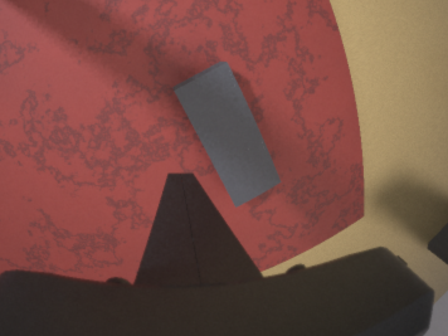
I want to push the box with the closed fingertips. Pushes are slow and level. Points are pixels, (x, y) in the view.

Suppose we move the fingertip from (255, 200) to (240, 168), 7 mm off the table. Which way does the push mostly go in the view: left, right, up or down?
up

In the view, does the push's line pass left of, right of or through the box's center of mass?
Through it

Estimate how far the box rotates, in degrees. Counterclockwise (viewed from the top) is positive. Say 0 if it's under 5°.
0
